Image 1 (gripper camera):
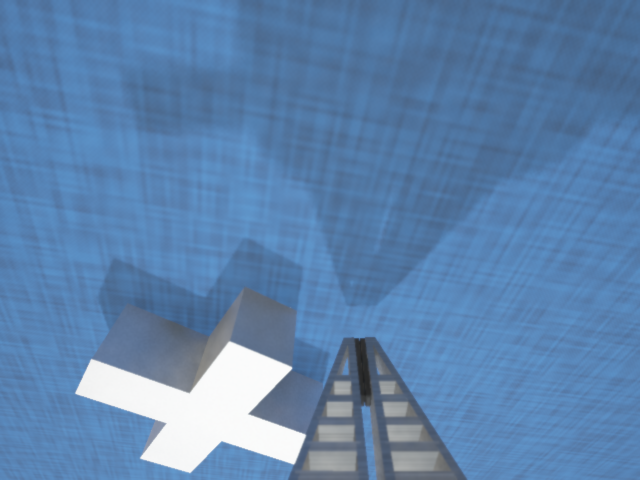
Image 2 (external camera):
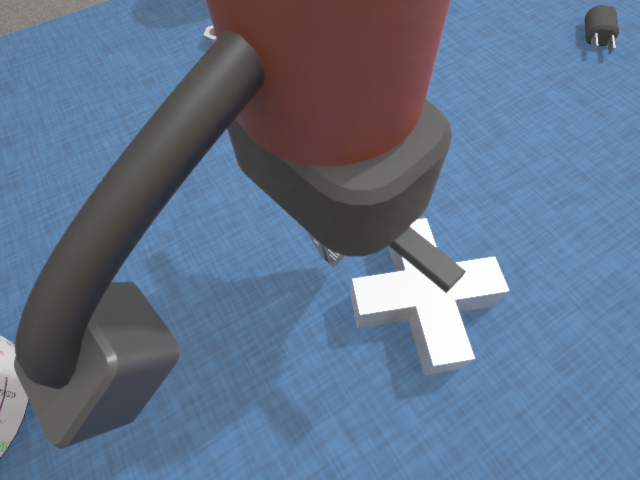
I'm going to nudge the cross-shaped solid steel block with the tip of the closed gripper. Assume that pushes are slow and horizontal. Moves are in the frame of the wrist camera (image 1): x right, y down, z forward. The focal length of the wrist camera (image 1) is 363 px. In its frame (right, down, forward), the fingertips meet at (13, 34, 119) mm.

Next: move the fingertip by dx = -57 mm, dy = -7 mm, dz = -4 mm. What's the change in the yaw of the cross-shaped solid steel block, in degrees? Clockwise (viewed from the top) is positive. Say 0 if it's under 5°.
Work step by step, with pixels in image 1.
The push goes from (359, 342) to (180, 322).
In image 1, it goes mostly left.
The center of mass is at (215, 387).
The push's line passes above the center of mass.
Pushing left, above the center of mass, turns it counterclockwise.
Answer: -47
